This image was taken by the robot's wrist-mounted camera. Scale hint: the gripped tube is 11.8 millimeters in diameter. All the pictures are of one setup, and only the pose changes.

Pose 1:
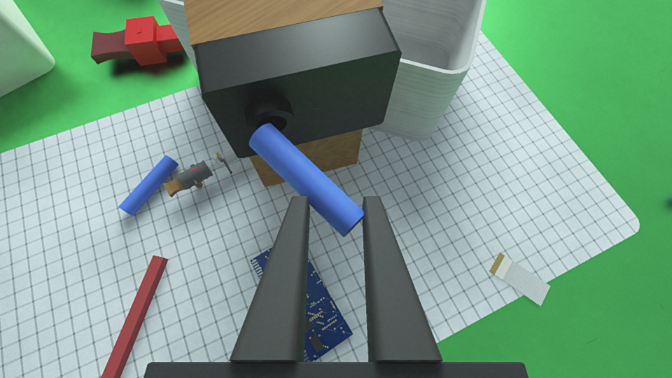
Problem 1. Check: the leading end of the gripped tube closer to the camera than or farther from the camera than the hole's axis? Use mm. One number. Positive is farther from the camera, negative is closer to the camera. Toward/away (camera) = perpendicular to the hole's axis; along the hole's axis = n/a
-1.5
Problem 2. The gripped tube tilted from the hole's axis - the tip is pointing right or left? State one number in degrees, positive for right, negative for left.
-30
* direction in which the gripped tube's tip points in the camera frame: [-0.72, -0.68, 0.15]
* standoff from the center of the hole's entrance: 4.4 mm

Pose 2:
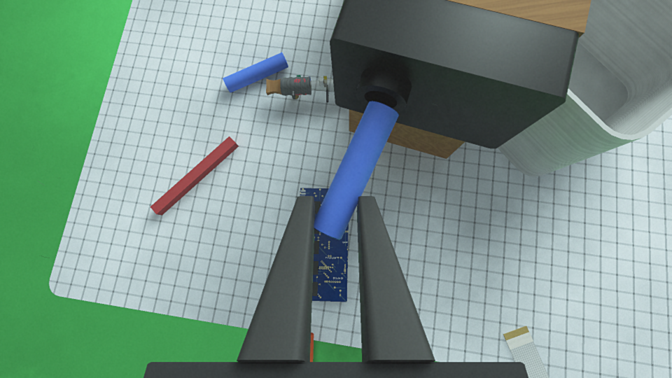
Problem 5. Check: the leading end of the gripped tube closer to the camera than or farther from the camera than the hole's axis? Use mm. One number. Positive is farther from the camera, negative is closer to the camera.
1.5
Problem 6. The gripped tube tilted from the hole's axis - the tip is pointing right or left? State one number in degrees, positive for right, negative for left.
8
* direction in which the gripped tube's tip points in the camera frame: [0.42, -0.91, -0.01]
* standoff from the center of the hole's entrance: 2.4 mm

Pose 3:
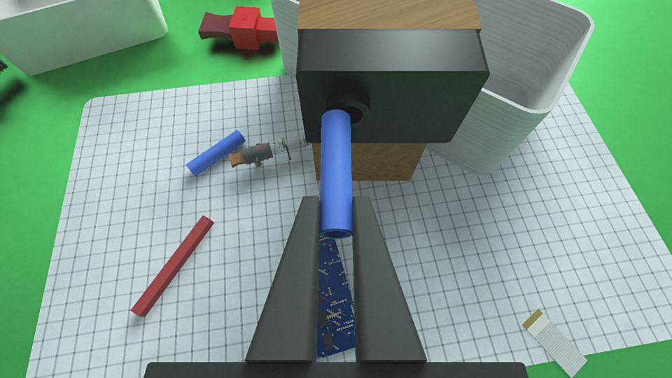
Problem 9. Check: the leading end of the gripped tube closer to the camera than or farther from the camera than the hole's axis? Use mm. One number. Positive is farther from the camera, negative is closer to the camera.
-0.9
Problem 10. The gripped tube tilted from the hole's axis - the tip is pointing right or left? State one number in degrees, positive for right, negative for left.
0
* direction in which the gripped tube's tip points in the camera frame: [0.00, -0.91, 0.42]
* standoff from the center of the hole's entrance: 2.2 mm

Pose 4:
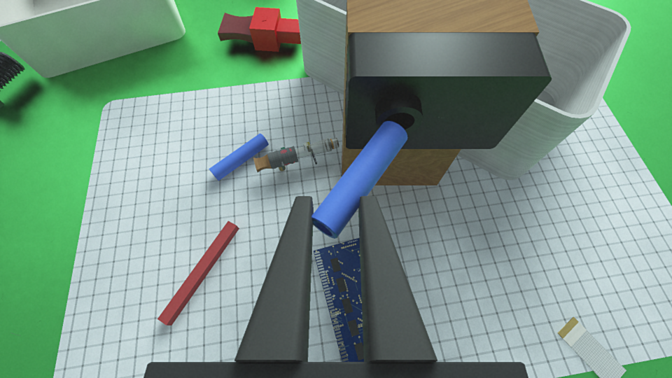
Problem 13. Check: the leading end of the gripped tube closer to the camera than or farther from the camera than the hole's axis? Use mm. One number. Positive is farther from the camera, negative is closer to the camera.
1.4
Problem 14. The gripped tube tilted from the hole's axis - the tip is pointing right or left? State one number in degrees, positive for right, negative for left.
34
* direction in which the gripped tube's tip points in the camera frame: [0.57, -0.75, 0.34]
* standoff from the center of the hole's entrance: 3.5 mm

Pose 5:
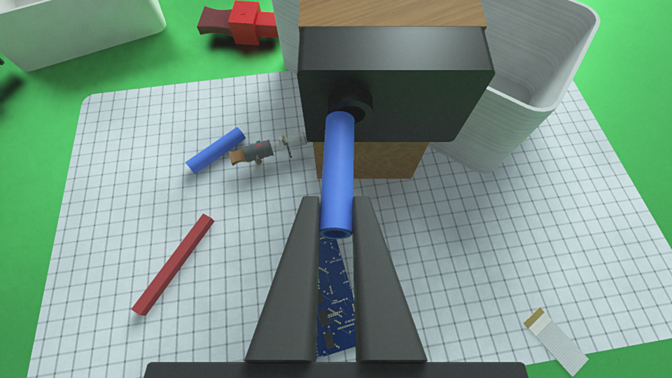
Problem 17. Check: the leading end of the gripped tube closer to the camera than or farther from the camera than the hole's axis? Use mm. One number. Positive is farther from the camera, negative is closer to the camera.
2.2
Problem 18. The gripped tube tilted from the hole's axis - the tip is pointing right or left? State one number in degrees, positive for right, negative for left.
2
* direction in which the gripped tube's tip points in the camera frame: [0.04, -0.89, 0.45]
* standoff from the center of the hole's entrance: 1.0 mm

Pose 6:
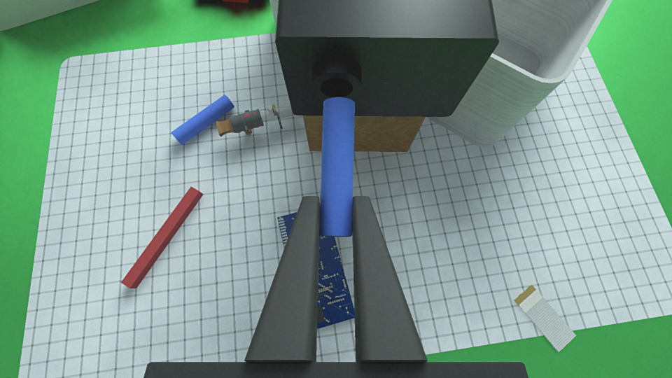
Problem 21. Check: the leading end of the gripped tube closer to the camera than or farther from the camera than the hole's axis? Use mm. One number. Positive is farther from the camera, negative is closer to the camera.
2.6
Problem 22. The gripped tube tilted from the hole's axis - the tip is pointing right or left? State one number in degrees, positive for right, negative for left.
1
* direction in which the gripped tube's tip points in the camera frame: [0.03, -0.99, 0.10]
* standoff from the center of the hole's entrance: 4.7 mm

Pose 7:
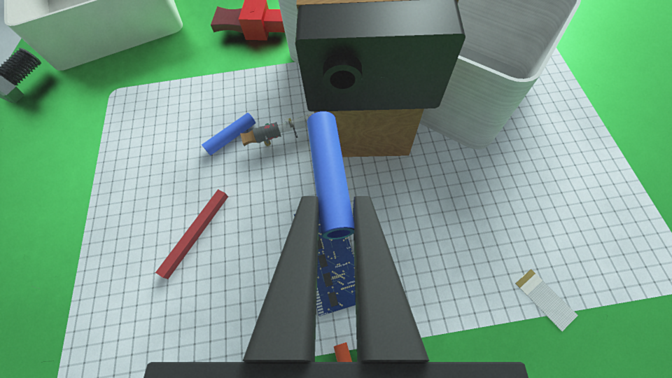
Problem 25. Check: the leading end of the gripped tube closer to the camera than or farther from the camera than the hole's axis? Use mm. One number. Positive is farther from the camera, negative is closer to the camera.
-7.5
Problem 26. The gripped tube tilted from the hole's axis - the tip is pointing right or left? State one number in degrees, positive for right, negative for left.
-8
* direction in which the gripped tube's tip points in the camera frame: [-0.14, -0.89, 0.44]
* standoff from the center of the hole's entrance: 29.4 mm

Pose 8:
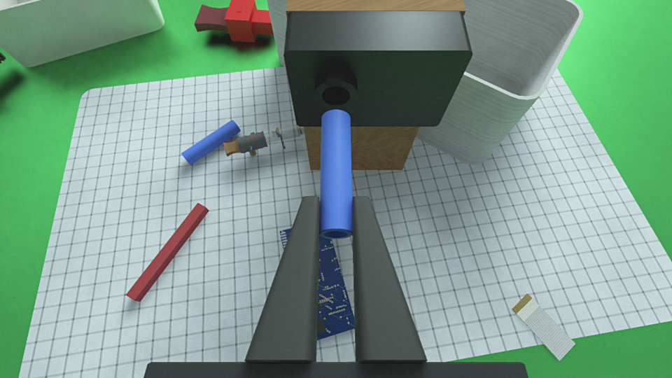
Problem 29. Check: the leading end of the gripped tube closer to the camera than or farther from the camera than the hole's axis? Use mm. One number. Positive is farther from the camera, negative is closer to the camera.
0.0
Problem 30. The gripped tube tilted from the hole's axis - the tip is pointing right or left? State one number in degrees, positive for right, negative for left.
0
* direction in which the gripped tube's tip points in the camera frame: [0.00, -0.91, 0.42]
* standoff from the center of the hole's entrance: 11.8 mm
